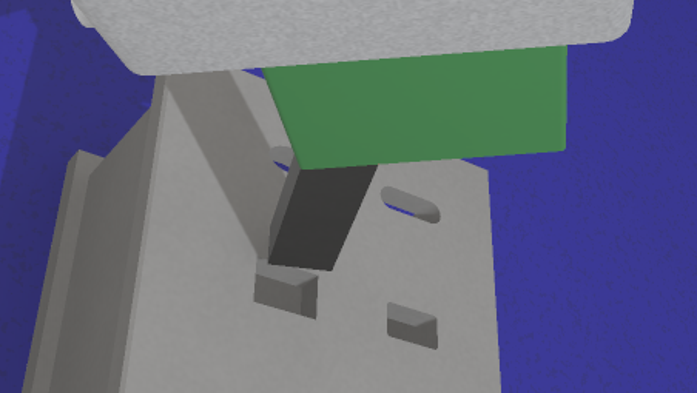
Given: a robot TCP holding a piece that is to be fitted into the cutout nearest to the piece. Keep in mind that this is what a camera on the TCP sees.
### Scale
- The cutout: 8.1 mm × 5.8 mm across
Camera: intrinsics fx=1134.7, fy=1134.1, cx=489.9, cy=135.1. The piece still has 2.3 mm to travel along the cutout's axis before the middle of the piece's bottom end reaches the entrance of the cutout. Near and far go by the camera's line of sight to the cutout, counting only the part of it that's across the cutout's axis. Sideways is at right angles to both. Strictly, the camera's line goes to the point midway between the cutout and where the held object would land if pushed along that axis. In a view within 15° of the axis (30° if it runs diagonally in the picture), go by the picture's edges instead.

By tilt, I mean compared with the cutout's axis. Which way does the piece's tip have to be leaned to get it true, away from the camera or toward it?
Toward
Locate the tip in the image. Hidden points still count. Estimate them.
x=300, y=249
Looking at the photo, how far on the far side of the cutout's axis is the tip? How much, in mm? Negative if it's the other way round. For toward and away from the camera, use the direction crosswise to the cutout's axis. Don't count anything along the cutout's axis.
3
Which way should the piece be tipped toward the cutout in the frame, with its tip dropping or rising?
rising
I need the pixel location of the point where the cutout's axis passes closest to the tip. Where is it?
x=297, y=279
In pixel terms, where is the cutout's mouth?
x=286, y=288
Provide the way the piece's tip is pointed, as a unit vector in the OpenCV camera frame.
[-0.32, 0.57, 0.76]
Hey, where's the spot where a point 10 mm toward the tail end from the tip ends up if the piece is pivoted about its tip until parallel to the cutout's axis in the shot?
x=348, y=211
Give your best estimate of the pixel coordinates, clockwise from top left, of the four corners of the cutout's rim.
x=256, y=256, x=318, y=275, x=316, y=319, x=253, y=301
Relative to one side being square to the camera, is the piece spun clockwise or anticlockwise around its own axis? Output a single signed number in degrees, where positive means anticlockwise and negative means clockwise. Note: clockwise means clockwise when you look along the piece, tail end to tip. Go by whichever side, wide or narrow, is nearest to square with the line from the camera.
15
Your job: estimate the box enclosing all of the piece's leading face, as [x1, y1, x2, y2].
[267, 227, 332, 272]
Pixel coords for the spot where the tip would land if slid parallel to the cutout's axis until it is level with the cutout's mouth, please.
x=289, y=258
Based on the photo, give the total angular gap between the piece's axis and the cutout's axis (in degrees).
20
